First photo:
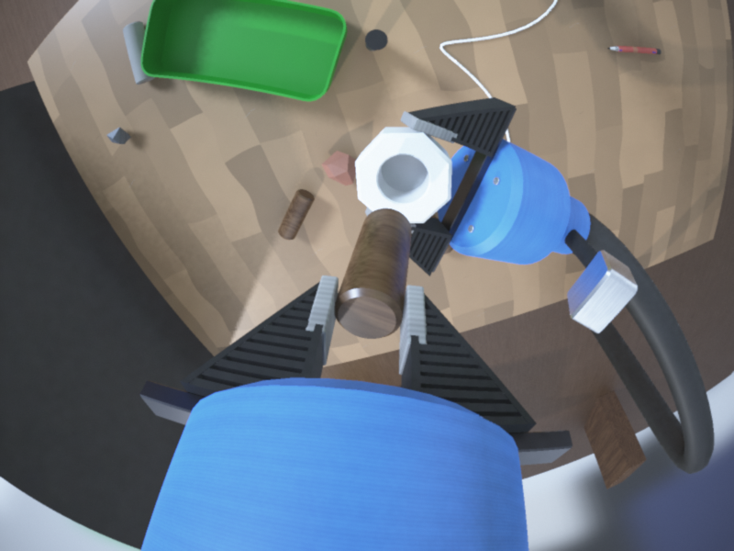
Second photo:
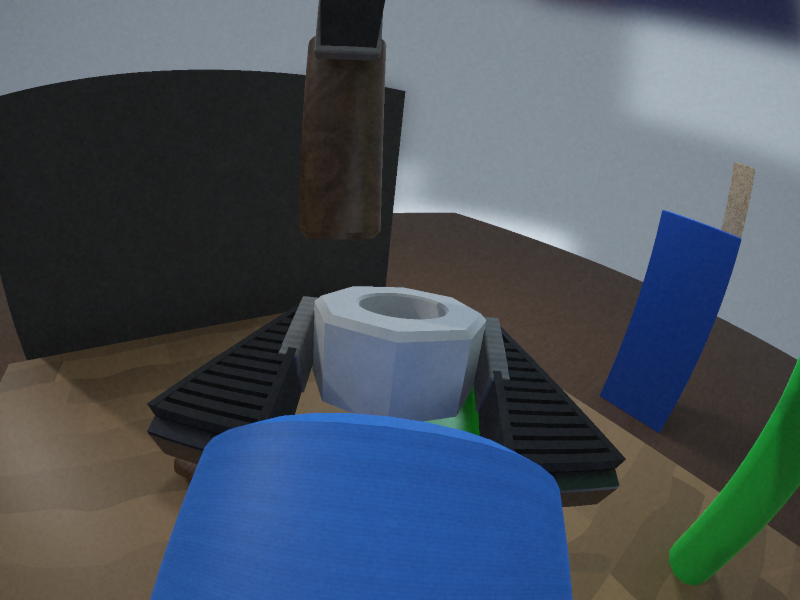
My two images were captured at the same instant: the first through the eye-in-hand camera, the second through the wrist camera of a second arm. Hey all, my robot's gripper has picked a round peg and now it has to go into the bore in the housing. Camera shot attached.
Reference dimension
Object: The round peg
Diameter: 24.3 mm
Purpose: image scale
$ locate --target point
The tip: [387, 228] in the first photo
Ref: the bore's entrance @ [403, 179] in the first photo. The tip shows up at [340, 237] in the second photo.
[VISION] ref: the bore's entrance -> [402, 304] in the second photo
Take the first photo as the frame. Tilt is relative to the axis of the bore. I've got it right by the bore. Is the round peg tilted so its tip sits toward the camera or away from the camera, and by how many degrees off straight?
Tip toward the camera, 4°
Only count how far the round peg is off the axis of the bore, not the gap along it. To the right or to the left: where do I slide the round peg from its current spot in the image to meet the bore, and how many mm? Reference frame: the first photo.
To the right, 5.0 mm
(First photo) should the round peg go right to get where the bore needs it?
yes
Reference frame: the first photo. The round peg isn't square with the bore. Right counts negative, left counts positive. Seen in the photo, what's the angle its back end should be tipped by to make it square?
-2°
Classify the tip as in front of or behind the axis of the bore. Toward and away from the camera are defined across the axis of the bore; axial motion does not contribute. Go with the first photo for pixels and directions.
Behind
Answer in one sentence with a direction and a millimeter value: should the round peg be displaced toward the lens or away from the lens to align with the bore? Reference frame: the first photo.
It should be displaced 20.3 mm toward the lens.
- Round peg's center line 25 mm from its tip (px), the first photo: [381, 256]
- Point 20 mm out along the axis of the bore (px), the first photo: [402, 192]
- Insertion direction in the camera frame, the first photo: [0.14, -0.55, 0.82]
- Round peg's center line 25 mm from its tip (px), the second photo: [341, 155]
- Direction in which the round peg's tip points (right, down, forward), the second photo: [-0.03, 0.97, 0.24]
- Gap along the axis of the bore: 18.6 mm
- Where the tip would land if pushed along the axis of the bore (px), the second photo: [335, 297]
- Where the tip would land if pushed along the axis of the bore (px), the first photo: [389, 213]
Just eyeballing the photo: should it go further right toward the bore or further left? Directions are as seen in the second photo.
It should go further right.
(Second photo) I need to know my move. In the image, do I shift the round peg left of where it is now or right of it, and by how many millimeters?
Right of it, 20.8 mm
